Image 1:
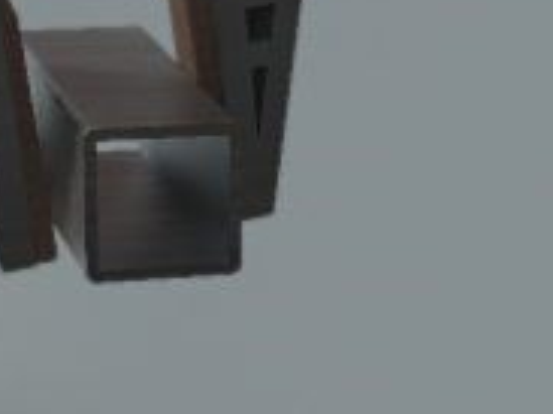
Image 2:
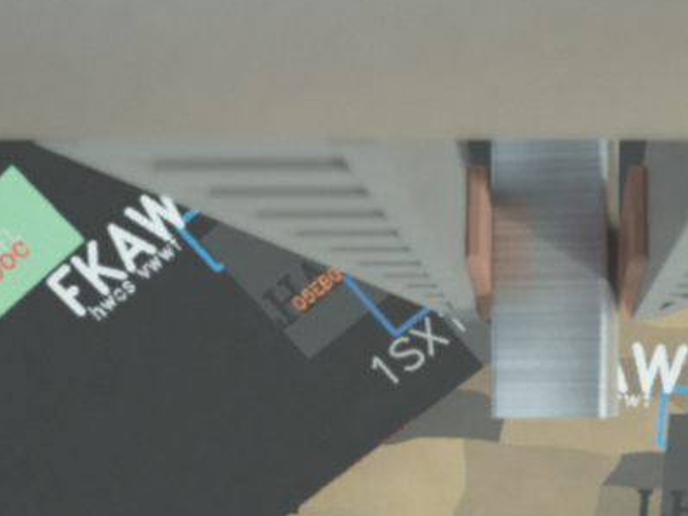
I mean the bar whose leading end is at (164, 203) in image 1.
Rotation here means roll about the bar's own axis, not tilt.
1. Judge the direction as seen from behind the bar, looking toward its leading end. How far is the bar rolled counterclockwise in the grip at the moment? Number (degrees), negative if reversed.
+9
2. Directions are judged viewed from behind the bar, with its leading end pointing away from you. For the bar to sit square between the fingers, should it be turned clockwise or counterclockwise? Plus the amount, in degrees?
9° clockwise
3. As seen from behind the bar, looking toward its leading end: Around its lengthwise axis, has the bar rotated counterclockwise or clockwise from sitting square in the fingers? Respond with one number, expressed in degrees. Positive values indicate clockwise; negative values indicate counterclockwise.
-9
